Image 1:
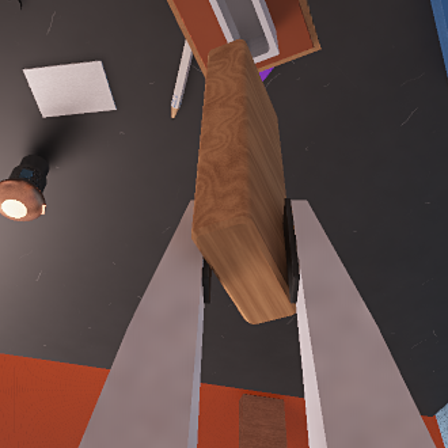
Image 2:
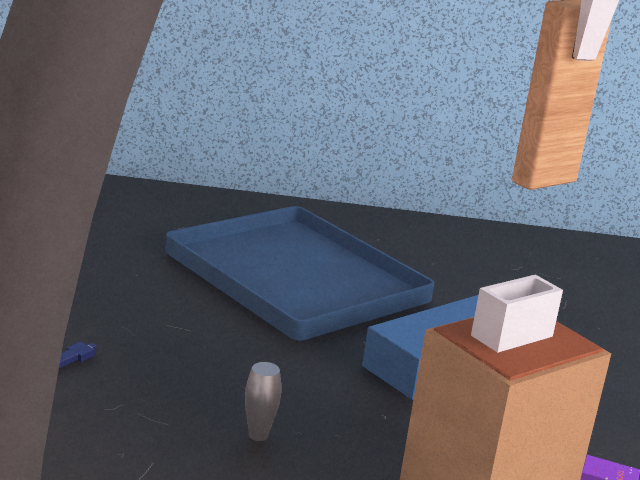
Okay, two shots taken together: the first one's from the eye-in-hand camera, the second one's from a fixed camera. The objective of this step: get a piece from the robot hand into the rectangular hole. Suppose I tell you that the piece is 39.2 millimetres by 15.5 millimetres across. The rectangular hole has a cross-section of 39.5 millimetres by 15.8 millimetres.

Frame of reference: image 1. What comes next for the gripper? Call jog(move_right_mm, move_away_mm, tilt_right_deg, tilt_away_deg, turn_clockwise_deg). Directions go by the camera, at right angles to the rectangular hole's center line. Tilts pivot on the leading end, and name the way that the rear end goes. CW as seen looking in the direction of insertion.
jog(0.0, 0.0, 0, 0, 0)
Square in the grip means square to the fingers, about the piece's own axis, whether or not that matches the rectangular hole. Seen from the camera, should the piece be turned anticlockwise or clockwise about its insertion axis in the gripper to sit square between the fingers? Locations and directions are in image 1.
Clockwise
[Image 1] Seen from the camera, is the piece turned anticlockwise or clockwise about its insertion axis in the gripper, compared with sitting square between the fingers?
Anticlockwise
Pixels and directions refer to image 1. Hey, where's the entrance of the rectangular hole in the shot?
(242, 21)
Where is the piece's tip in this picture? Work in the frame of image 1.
(244, 86)
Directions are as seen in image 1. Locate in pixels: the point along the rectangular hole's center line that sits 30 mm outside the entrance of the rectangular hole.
(243, 47)
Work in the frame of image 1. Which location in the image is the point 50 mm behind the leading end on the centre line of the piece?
(245, 161)
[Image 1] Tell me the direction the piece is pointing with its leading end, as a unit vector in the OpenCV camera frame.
[0.00, -0.66, 0.76]
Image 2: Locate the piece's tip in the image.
(543, 181)
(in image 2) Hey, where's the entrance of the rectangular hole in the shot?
(521, 289)
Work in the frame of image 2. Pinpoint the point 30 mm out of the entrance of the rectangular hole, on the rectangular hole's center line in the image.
(531, 241)
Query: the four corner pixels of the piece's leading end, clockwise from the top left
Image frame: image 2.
(512, 181), (557, 173), (575, 181), (529, 190)
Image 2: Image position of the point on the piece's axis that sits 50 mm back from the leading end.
(561, 94)
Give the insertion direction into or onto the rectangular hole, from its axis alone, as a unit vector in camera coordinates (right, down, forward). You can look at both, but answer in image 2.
[-0.12, 0.91, 0.39]
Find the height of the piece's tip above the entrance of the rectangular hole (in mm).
66.0 mm
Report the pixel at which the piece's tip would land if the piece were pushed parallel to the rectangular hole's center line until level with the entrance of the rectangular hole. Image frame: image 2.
(521, 289)
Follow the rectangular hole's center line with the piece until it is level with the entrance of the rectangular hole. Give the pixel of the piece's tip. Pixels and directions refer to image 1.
(242, 21)
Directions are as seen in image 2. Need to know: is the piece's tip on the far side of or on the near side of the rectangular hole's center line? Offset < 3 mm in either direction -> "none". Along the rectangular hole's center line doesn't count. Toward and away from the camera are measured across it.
none
